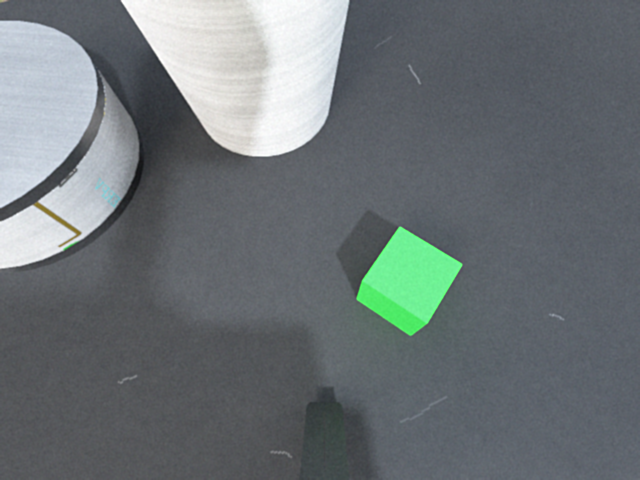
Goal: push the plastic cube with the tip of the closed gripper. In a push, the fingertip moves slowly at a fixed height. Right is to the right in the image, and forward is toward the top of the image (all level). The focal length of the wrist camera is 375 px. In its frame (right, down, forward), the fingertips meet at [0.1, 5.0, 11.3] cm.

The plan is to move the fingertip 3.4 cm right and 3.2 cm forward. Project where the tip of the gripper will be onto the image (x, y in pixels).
[426, 303]

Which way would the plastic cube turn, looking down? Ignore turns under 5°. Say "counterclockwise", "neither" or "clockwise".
counterclockwise
